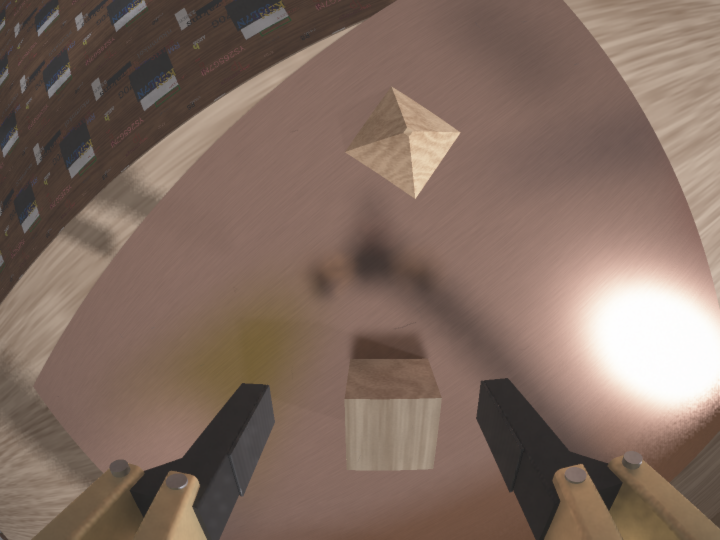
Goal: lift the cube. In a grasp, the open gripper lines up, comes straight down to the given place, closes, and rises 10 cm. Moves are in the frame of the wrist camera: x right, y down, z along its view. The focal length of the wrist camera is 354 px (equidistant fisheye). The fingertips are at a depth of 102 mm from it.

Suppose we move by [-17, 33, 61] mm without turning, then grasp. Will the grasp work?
No.

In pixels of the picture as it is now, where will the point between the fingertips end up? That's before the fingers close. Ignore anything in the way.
[335, 420]

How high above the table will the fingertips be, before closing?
25 mm

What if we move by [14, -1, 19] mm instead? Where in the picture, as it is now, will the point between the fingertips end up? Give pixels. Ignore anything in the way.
[413, 382]

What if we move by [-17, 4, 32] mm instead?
[329, 385]

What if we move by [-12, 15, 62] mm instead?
[344, 387]

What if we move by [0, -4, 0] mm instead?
[375, 392]
